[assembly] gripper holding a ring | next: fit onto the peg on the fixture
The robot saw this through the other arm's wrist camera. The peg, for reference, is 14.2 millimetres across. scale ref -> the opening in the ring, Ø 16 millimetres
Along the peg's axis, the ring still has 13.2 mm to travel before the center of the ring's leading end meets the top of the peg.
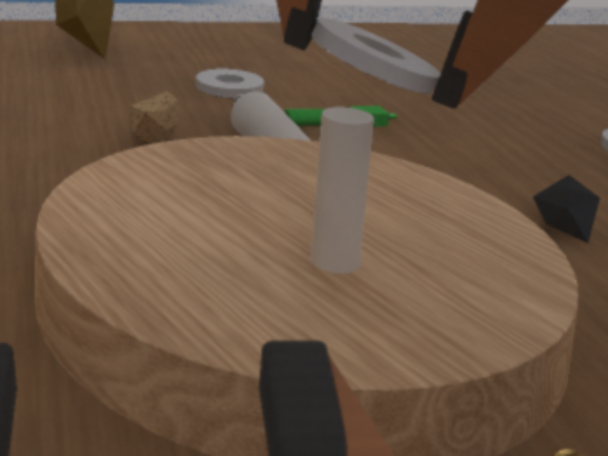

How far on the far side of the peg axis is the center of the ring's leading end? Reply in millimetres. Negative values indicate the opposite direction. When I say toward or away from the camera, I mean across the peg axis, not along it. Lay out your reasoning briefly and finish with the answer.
Leading end at [371, 62], peg at [347, 115]
Gap along the axis ≈ 13.2 mm
Pushed straight on, it lands at [367, 106]
Its miss has a component of 10.9 px farther from the camera
Scale that way ≈ 1.09 px/mm
Offset = 10.9 / 1.09 = 10.0 mm
So: 10.0
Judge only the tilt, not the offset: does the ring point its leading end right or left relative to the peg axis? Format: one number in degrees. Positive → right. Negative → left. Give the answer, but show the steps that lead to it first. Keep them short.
Leading end at [371, 62]
10 mm back along its center line: [386, 31]
If it were straight, that would be at [374, 28]
The difference has a component of 12.4 px right
At about 3.65 px/mm, that's 12.4 / 3.65 = 3.4 mm
Its top leans asin(3.4 / 10) = 20° that way, so its leading end points left
So: -20
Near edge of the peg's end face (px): [346, 123]
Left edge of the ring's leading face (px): [311, 35]
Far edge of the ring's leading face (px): [369, 51]
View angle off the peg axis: 72°
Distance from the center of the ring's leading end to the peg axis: 11.2 mm
